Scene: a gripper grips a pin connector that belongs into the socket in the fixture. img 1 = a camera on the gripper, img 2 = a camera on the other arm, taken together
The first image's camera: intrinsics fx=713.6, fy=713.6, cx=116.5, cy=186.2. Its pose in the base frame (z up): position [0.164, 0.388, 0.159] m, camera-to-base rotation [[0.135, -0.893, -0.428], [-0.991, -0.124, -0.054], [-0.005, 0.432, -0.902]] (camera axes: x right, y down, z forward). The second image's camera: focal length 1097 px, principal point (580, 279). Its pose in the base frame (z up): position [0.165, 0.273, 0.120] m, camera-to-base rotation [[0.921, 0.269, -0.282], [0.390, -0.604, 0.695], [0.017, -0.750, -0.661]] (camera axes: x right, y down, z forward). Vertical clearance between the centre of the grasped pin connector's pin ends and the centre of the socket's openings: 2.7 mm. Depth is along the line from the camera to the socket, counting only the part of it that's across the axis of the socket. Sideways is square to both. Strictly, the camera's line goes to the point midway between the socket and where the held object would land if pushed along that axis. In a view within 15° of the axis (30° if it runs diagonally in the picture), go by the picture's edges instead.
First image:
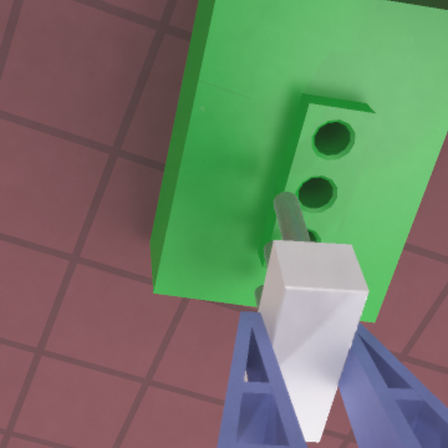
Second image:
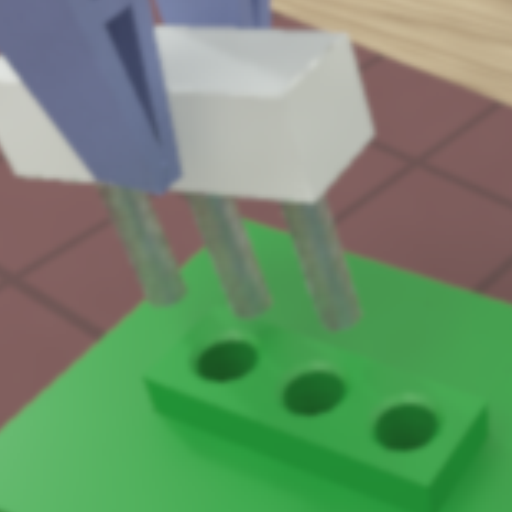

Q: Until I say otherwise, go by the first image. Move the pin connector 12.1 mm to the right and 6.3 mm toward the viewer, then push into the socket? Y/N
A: No. Swing the pin connector's rear end 5° to the right and 7° toward the viewer, pivoting on its leading end. Turn it 6° clockwise, as seen from its rear end. Then make that move, and push it straight in.

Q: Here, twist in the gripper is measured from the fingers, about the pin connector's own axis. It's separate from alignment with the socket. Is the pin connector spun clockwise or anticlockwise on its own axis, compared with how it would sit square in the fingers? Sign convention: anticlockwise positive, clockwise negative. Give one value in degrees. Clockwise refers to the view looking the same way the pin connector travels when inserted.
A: 0

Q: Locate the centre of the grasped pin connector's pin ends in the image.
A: (275, 249)

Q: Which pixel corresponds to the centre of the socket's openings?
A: (316, 194)

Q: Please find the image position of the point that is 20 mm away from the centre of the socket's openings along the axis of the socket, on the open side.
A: (344, 244)

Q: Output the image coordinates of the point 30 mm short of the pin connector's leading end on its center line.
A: (301, 360)

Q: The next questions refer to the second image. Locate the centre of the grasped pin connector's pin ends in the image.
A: (252, 306)

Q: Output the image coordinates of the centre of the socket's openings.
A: (313, 388)

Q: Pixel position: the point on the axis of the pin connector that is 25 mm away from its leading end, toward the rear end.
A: (180, 121)

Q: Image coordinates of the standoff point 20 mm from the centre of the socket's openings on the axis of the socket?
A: (284, 252)

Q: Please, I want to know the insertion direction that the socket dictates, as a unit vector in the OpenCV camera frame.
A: [-0.02, 0.75, 0.66]

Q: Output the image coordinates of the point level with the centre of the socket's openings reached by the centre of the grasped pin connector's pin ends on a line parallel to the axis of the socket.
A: (256, 322)

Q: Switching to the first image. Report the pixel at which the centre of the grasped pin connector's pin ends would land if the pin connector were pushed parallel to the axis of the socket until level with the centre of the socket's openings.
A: (272, 242)

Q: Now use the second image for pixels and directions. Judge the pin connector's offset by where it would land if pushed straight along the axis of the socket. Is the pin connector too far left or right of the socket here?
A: left
